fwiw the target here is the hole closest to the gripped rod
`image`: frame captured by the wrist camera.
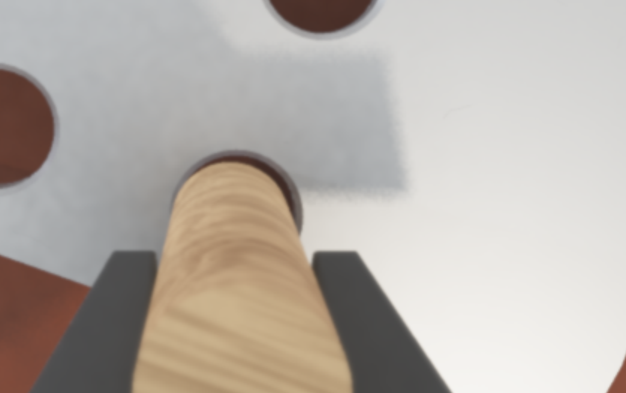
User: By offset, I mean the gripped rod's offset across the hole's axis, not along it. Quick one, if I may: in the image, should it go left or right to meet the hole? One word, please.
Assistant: right
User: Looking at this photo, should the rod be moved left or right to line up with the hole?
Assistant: It should be moved right.
